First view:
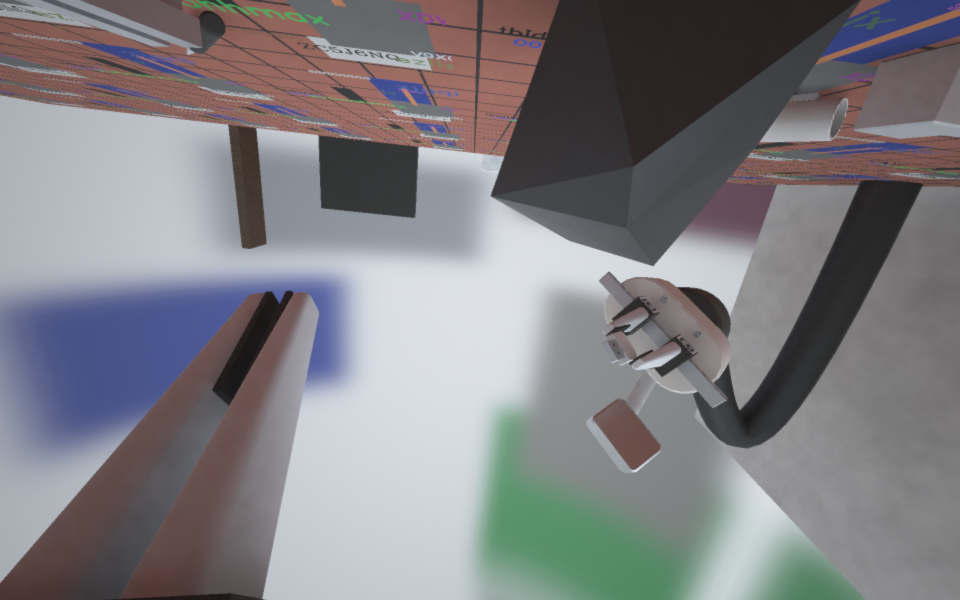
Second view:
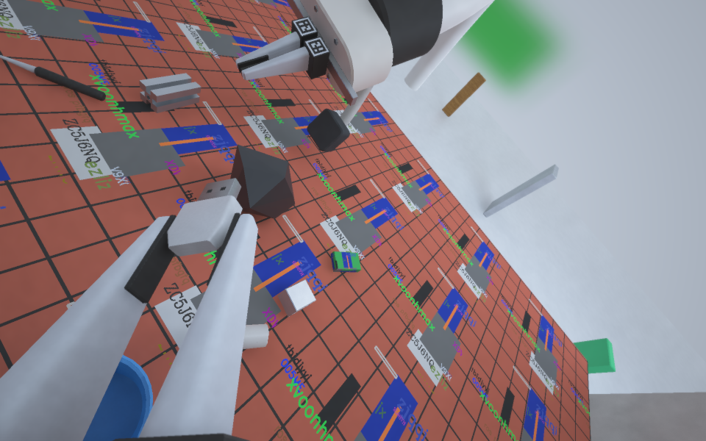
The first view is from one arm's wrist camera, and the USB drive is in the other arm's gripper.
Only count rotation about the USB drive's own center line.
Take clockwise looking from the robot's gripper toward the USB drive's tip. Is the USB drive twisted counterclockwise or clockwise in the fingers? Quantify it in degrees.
counterclockwise, 11°
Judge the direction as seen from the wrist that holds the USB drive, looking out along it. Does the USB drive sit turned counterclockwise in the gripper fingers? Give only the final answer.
yes
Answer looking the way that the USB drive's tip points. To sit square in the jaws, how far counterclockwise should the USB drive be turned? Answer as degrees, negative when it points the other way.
-11
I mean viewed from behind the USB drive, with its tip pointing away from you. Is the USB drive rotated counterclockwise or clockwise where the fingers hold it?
counterclockwise
